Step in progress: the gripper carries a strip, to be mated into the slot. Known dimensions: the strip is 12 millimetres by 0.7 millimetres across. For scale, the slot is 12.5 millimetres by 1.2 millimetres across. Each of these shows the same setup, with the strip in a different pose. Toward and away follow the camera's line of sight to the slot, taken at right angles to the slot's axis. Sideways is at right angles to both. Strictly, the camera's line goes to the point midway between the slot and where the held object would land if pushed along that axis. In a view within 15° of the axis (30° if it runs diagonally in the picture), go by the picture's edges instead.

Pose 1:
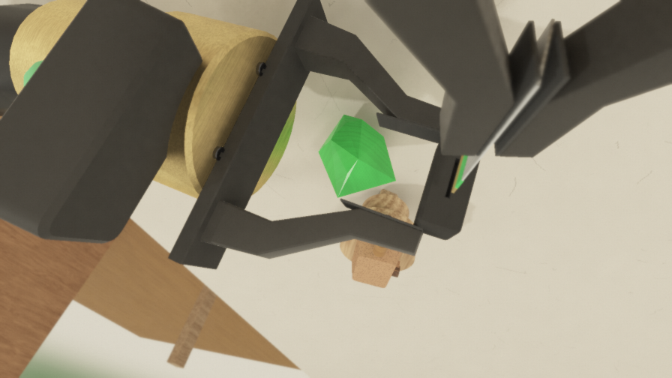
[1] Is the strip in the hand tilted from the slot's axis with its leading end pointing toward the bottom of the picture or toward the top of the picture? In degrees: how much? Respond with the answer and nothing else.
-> Down, 3.6 degrees
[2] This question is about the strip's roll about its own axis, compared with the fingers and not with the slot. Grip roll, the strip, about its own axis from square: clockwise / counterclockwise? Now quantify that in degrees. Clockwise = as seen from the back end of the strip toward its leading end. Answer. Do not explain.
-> Clockwise, 16.9 degrees

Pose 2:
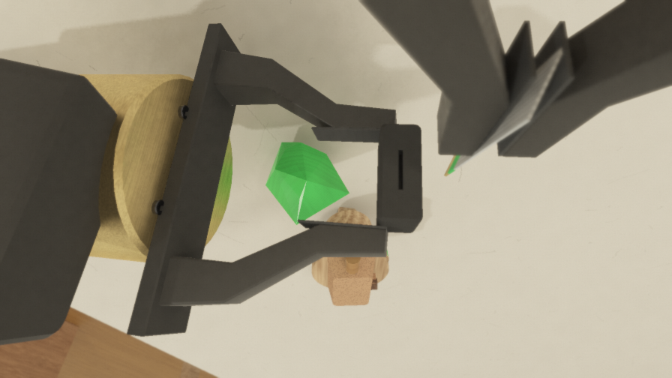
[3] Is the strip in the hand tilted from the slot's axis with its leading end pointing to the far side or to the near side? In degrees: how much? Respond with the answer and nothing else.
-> Far side, 9.6 degrees
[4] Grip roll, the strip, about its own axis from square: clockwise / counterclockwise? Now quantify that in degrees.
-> Clockwise, 25.5 degrees

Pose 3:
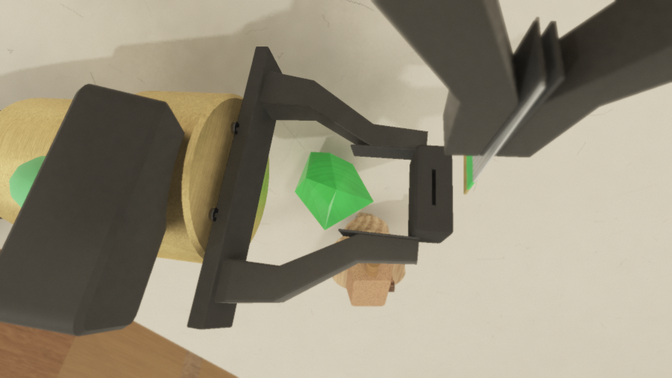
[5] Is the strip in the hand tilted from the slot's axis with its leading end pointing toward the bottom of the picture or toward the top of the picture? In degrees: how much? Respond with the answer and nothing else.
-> Down, 0.5 degrees
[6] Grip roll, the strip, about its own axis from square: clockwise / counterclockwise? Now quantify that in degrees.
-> Clockwise, 2.7 degrees

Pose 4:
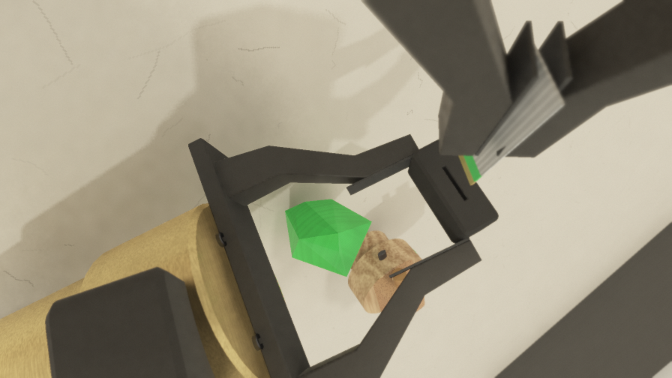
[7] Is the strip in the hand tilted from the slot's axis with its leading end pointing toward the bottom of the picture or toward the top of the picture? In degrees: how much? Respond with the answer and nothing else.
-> Up, 5.5 degrees
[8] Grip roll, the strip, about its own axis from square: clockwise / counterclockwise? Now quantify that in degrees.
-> Counterclockwise, 19.9 degrees

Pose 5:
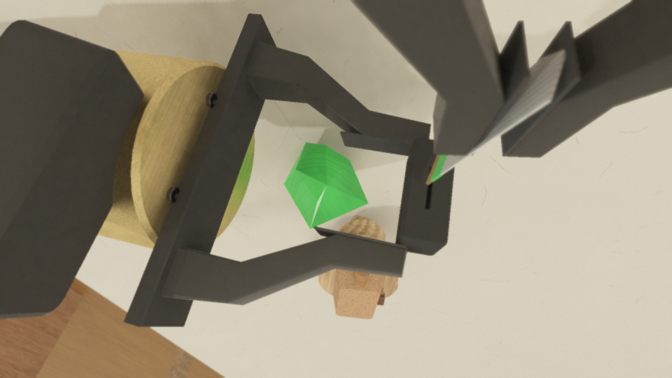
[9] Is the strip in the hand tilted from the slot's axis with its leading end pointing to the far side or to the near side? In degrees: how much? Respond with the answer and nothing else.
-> Far side, 0.6 degrees
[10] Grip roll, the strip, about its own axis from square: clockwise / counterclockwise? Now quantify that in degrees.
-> Clockwise, 21.4 degrees

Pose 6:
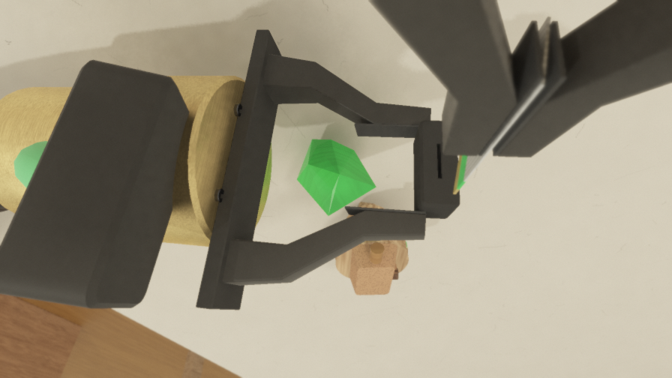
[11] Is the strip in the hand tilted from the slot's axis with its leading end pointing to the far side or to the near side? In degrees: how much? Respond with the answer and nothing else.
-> Near side, 0.4 degrees
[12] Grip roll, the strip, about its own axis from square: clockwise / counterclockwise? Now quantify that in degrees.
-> Clockwise, 11.2 degrees

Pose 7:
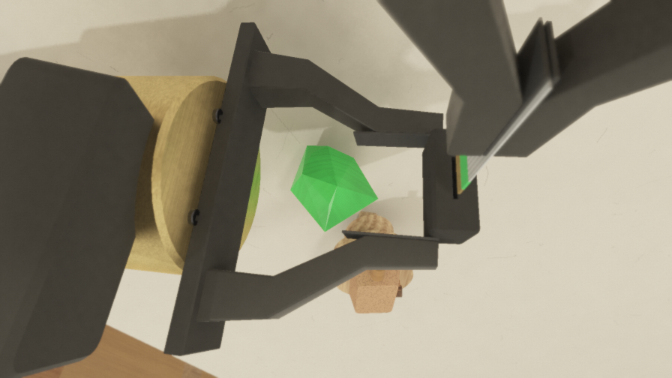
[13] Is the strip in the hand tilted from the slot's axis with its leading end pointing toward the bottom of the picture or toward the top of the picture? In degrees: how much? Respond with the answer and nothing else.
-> 0.0 degrees
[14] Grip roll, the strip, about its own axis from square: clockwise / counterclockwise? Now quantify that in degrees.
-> 0.0 degrees

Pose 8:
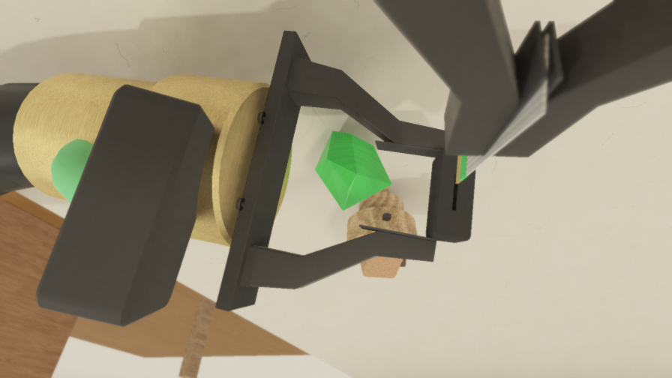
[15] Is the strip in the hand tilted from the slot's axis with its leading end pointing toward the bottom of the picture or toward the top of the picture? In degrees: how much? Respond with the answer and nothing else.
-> 0.0 degrees
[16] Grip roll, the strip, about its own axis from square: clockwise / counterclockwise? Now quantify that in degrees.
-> Clockwise, 5.4 degrees
